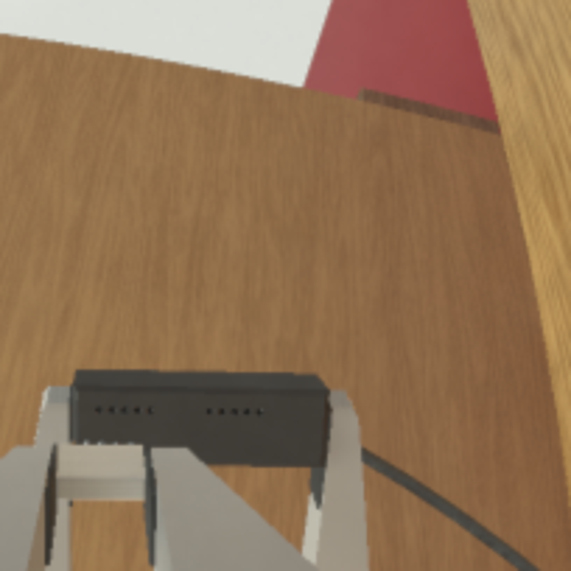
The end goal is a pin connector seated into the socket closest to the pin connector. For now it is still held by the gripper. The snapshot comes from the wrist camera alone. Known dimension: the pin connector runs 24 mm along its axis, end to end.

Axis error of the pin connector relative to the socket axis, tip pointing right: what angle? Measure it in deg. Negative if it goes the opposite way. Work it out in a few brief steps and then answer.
Tip at [101, 444]
20 mm back along its center line: [100, 481]
If it were straight, that would be at [99, 481]
The difference has a component of 1.5 px right
At about 6.43 px/mm, that's 1.5 / 6.43 = 0.2 mm
Its back end leans asin(0.2 / 20) = 1° that way, so its tip points left
Answer: -1
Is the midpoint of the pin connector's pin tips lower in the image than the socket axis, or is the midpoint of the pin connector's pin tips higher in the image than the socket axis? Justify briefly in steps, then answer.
Tip at [101, 444], socket at [124, 410]
Gap along the axis ≈ 26.9 mm
Pushed straight in, it lands at [103, 405]
Its miss has a component of 4.8 px toward the top of the picture
Scale that way ≈ 4.84 px/mm
Offset = 4.8 / 4.84 = 1.0 mm
Answer: higher
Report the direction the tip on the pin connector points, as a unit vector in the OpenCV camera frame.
[0.00, -0.27, 0.96]
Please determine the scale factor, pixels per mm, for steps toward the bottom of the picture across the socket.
4.8
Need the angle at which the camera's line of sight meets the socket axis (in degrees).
15°
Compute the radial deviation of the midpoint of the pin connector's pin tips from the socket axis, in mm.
4.4 mm
